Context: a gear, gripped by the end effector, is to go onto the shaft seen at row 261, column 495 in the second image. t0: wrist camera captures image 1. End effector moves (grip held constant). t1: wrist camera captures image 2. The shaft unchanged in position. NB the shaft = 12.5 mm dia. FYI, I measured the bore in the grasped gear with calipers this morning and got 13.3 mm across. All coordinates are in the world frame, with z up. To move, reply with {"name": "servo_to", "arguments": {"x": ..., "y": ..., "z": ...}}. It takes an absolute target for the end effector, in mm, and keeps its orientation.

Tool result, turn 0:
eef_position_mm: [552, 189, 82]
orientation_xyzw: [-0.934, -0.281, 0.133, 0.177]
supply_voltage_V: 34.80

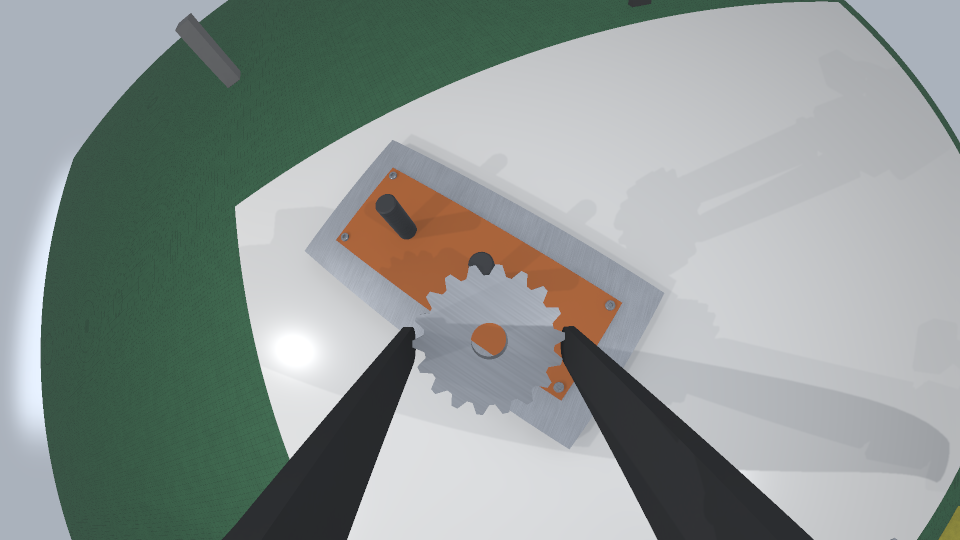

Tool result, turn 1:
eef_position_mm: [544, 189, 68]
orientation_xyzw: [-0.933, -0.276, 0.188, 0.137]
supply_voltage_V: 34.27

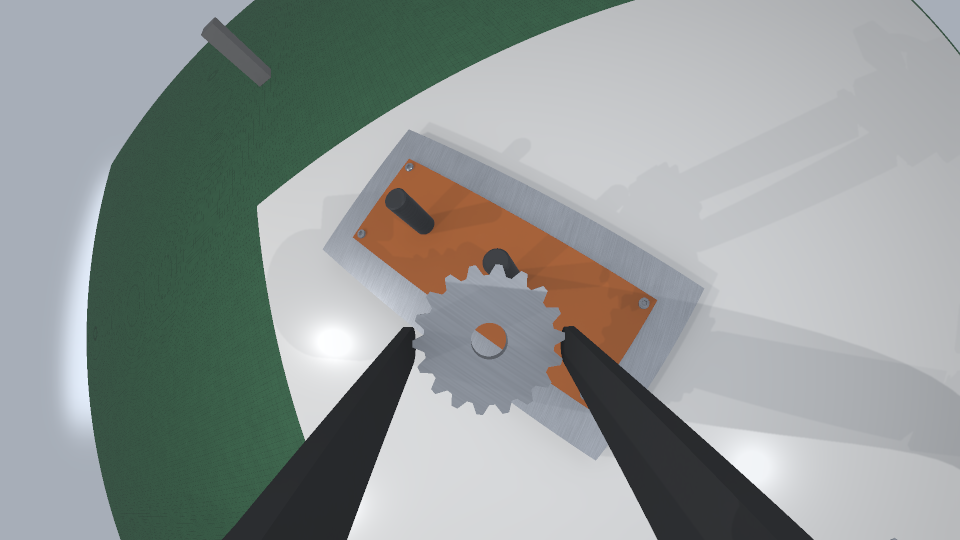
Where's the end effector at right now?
[544, 189, 68]
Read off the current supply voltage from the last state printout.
34.27 V
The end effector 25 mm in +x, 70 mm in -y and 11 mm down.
{"name": "servo_to", "arguments": {"x": 569, "y": 119, "z": 57}}
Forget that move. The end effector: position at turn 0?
[552, 189, 82]
